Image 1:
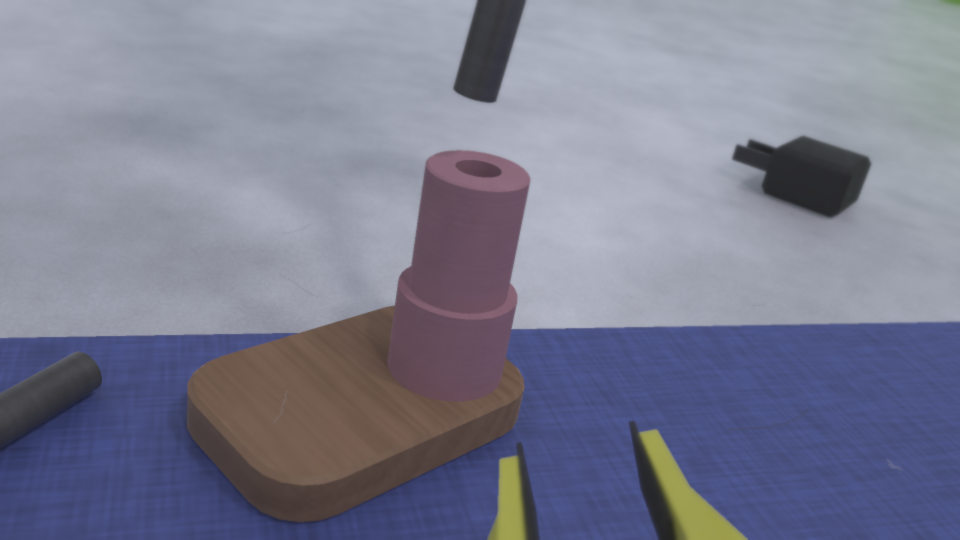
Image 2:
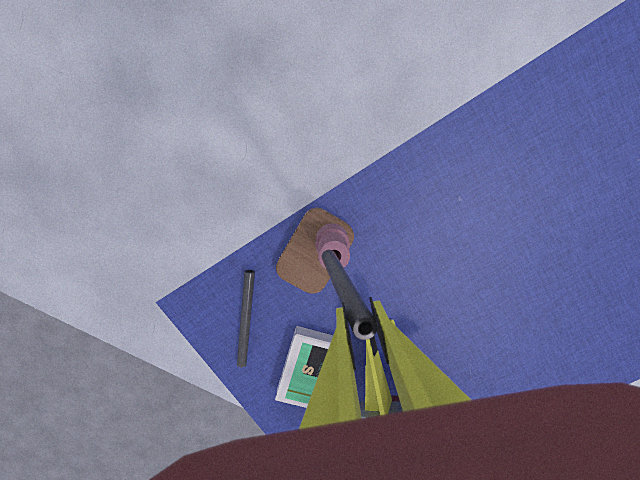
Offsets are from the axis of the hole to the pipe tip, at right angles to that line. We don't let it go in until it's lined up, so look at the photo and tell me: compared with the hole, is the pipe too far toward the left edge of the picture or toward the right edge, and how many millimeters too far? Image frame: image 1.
Toward the left edge, 3 mm

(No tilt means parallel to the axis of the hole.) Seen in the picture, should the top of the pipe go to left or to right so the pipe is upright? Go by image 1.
left

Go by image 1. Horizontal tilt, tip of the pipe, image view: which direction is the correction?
Right

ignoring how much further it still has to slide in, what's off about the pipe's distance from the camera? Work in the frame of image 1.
it's too far

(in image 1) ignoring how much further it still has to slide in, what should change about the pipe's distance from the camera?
make it closer

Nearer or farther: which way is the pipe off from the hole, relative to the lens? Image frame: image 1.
Farther
